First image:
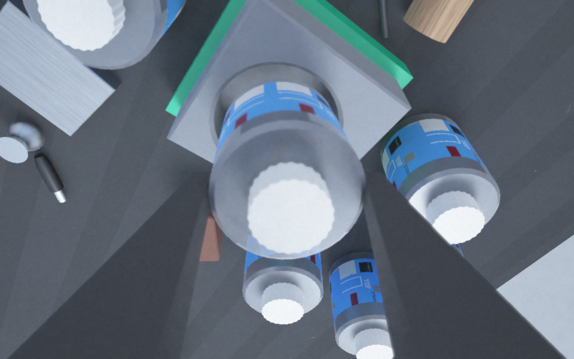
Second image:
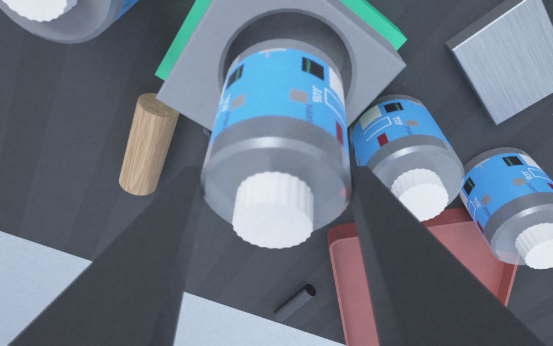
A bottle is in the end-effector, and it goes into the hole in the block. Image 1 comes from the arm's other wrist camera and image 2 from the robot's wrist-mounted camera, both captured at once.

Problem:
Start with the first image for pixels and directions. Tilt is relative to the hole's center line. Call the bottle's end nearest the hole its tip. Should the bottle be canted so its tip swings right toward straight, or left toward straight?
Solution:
Right

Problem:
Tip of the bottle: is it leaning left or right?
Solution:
Left.

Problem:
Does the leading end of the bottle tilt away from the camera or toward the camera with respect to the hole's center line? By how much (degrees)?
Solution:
11° away

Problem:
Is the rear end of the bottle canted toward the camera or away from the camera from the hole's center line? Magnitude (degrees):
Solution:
11° toward
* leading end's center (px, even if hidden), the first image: (279, 133)
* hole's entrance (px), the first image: (276, 126)
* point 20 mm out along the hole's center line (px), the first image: (275, 150)
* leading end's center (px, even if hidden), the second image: (284, 90)
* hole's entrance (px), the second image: (287, 81)
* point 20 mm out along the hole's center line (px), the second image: (288, 101)
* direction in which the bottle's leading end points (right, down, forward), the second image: [0.06, -0.74, 0.67]
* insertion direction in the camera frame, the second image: [0.00, -0.60, 0.80]
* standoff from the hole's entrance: 7.8 mm
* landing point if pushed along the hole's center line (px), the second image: (283, 82)
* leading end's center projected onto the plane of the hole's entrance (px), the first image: (279, 125)
